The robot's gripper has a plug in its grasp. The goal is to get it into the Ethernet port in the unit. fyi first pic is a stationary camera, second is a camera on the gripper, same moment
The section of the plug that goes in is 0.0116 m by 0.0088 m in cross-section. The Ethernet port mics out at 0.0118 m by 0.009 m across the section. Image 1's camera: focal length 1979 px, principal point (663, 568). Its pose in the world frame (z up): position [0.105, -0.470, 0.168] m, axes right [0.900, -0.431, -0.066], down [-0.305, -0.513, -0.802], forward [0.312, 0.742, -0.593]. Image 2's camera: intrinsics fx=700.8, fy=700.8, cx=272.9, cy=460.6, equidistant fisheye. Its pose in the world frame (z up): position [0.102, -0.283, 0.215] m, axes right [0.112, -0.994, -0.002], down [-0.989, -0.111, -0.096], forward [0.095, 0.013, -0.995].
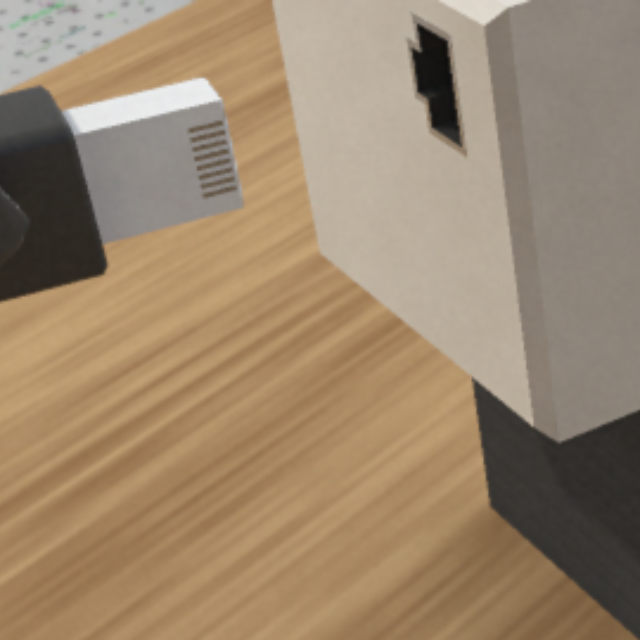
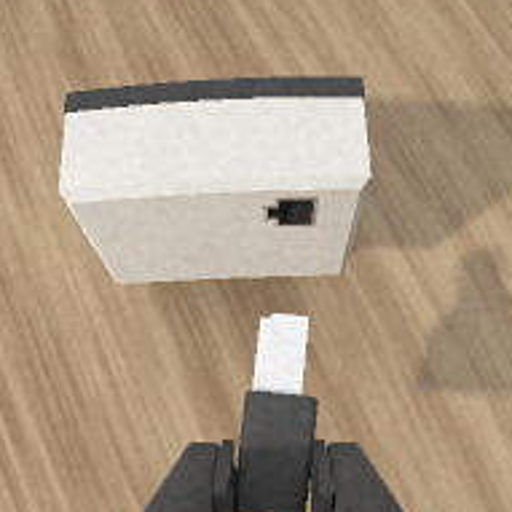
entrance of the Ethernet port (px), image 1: (439, 85)
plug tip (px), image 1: (225, 142)
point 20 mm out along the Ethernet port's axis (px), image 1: (265, 139)
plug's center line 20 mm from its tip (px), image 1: (27, 191)
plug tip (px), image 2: (290, 323)
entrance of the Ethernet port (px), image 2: (295, 212)
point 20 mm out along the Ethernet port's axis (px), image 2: (300, 306)
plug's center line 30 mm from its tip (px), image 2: (273, 481)
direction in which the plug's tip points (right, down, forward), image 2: [0.11, -0.99, 0.09]
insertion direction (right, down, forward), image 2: [-0.03, -0.99, 0.10]
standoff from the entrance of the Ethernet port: 23 mm
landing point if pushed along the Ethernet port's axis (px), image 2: (285, 212)
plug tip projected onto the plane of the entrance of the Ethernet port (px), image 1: (430, 78)

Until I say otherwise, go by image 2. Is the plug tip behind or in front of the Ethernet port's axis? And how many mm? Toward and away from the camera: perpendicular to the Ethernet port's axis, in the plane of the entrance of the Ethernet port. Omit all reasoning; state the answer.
0 mm

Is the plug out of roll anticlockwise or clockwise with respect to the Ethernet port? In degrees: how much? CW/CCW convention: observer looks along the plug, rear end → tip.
0 degrees

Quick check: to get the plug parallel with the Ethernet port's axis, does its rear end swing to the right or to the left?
right

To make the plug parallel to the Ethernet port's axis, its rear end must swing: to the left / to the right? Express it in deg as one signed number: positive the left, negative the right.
-8

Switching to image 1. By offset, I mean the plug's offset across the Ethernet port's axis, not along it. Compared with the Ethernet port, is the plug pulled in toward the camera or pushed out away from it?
Pushed out

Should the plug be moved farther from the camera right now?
No
